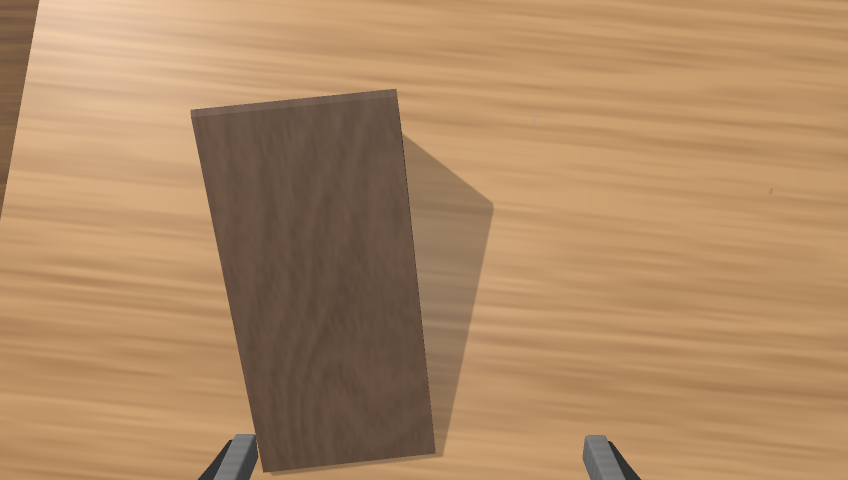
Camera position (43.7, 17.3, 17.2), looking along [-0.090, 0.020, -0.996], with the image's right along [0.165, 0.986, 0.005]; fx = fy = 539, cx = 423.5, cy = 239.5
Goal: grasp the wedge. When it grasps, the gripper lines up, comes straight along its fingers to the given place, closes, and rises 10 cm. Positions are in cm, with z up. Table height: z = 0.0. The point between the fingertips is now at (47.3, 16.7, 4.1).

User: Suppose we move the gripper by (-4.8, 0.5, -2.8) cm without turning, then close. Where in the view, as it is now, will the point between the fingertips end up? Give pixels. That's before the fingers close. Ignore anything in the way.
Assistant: (411, 250)

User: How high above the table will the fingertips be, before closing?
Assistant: 1.2 cm

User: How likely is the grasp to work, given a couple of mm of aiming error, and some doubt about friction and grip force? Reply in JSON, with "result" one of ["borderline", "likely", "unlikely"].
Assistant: {"result": "unlikely"}
